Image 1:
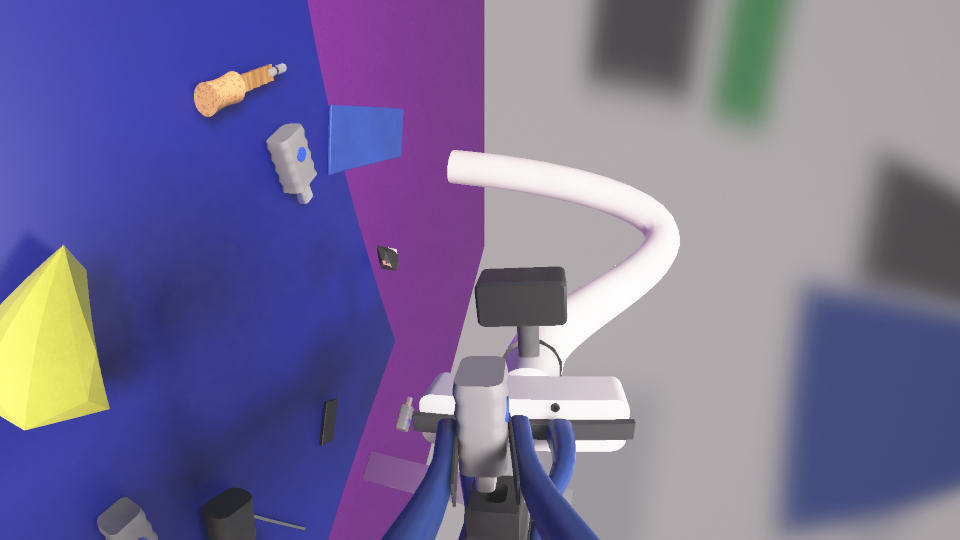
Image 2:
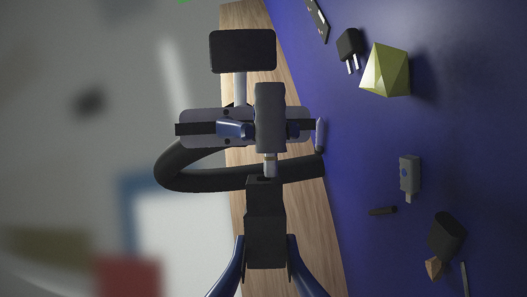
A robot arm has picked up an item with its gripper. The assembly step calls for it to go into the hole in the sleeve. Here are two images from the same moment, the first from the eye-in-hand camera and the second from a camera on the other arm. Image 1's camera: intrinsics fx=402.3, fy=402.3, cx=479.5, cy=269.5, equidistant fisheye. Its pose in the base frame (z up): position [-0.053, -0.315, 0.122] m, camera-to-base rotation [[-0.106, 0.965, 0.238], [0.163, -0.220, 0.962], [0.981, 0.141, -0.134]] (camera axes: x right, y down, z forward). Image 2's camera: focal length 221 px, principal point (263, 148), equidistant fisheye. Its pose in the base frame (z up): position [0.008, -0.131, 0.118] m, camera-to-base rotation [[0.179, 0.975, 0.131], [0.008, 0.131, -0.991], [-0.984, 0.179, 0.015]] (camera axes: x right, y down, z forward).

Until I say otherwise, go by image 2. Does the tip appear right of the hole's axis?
Yes
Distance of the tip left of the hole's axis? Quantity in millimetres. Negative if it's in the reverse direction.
-3.1
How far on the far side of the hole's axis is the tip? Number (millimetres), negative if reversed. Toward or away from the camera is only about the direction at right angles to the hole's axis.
-1.6
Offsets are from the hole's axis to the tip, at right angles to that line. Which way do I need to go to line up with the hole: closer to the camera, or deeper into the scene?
Deeper into the scene.
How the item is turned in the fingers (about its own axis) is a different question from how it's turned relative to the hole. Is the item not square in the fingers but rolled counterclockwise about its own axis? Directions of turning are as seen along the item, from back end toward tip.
No
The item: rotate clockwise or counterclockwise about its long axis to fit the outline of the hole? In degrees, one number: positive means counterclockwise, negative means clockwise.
-3.7
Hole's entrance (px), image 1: (496, 492)
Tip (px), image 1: (486, 484)
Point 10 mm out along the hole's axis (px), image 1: (495, 468)
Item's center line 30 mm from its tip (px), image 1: (482, 400)
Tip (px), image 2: (270, 175)
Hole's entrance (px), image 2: (263, 178)
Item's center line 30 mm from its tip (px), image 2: (269, 106)
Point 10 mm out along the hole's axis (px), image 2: (263, 156)
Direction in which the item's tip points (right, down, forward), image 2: [0.03, 0.99, 0.13]
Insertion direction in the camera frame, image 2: [0.03, 0.99, 0.13]
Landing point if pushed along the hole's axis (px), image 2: (270, 179)
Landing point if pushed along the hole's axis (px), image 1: (486, 488)
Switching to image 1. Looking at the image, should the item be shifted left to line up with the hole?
No
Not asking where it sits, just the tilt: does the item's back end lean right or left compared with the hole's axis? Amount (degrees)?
0.0°
